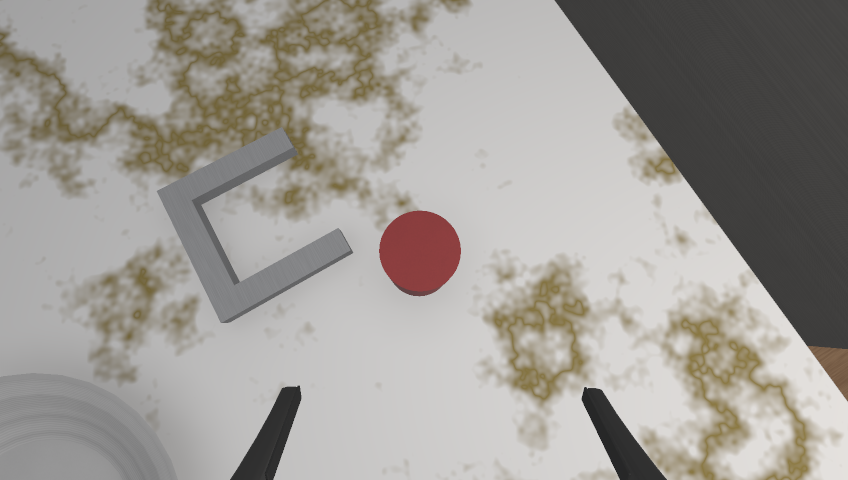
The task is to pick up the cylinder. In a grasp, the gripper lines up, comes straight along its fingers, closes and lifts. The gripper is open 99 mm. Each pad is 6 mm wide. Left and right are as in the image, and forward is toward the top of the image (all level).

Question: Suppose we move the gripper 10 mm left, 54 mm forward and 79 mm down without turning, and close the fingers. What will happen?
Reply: It's held firmly, and lifts cleanly.

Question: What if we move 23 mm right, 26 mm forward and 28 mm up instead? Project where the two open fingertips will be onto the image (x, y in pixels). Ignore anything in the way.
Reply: (358, 315) and (691, 318)

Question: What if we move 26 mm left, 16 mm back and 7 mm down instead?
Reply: (231, 433) and (507, 434)

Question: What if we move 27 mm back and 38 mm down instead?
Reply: (322, 440) and (550, 440)

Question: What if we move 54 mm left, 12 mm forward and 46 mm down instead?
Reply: (214, 344) and (425, 346)
